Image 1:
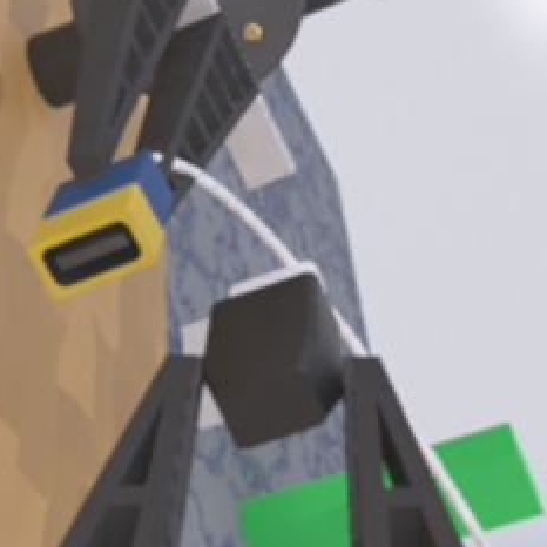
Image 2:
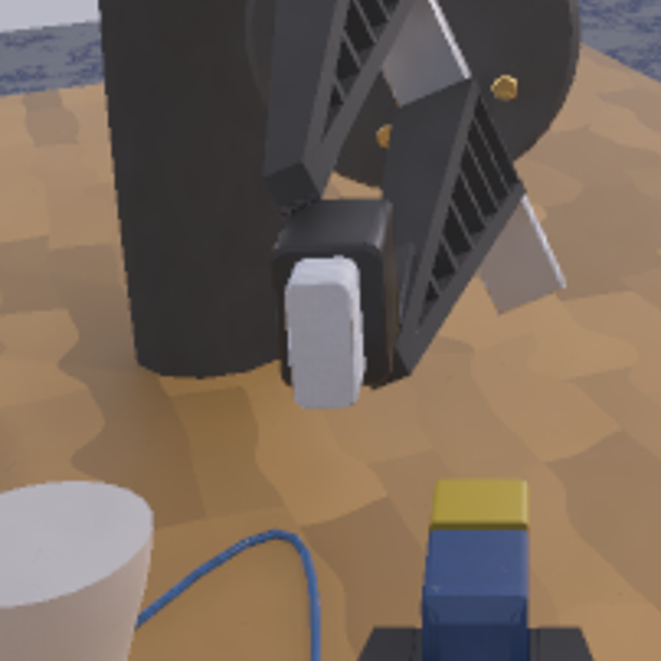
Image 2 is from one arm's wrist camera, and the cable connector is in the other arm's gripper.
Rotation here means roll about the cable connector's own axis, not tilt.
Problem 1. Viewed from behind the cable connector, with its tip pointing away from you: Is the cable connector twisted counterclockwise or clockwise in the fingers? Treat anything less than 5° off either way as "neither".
Counterclockwise

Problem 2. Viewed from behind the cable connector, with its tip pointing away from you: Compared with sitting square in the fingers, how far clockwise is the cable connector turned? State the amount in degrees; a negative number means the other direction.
-21

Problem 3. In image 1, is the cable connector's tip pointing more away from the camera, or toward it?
Away

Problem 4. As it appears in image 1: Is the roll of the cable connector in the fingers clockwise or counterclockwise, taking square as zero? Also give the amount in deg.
Counterclockwise, 21°

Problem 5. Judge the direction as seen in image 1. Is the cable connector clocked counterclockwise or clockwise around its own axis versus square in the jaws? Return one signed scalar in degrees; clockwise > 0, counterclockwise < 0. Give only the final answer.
-21
